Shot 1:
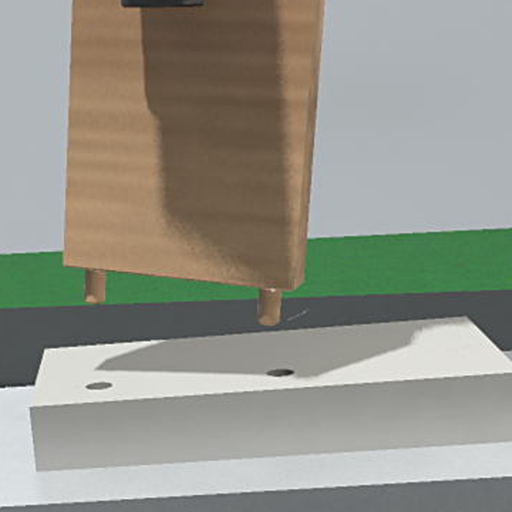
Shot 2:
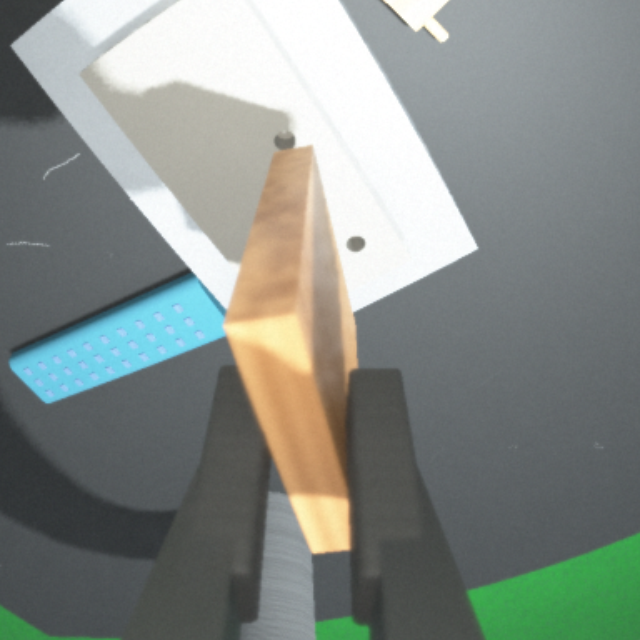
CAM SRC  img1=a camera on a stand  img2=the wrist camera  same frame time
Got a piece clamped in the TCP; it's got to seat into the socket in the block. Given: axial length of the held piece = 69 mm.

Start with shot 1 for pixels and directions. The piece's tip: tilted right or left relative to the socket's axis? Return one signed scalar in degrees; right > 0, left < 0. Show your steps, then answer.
Tip at (178, 313)
50 mm back along its center line: (193, 40)
If it were straight, that would be at (156, 41)
The difference has a component of 37.3 px right
At about 5.69 px/mm, that's 37.3 / 5.69 = 6.6 mm
Its rear end leans asin(6.6 / 50) = 8° that way, so its tip points left
Final answer: -8
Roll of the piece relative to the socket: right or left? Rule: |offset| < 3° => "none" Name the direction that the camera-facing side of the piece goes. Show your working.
Across its tip, its midline runs from (84, 301) to (278, 324)
Matched to the socket, that would run from (78, 308) to (280, 317)
So it's rolled about 18° left
Final answer: Left
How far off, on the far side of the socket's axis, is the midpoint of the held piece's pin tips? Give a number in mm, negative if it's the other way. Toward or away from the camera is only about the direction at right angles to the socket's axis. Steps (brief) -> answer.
Shot 1: tip at (178, 313), socket at (188, 379)
Shot 2: tip at (318, 228), socket at (322, 195)
Let g be the gap along the axis, d the offset away from shot 1's camera, and s the offset to the right in shot 1
s ≈ -0.9 mm
In shot 1 it looks 12.5 mm out along the axis: 0.96 g + 0.28 d = 12.5
In shot 2 it looks -1.7 mm across the axis (right is positive): -0.91 d - 0.42 s = -1.7
Solving: g = 12.4 mm, d = 2.3 mm
Final answer: 2.3
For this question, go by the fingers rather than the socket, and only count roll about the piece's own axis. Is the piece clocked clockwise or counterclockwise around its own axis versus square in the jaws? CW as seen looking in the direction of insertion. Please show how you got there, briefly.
Across its tip, its midline runs from (84, 301) to (278, 324)
Square in the fingers, that would run from (95, 297) to (269, 329)
So it's rolled about 14° counterclockwise
Final answer: Counterclockwise
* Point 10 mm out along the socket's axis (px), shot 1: (184, 327)
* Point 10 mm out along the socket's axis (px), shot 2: (324, 215)
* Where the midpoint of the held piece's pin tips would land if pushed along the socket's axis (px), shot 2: (315, 202)
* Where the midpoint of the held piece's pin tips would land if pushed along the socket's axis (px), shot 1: (183, 376)
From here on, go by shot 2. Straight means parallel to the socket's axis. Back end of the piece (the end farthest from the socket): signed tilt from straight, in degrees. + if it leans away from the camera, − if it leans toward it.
-7°
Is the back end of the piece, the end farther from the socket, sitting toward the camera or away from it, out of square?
Toward the camera
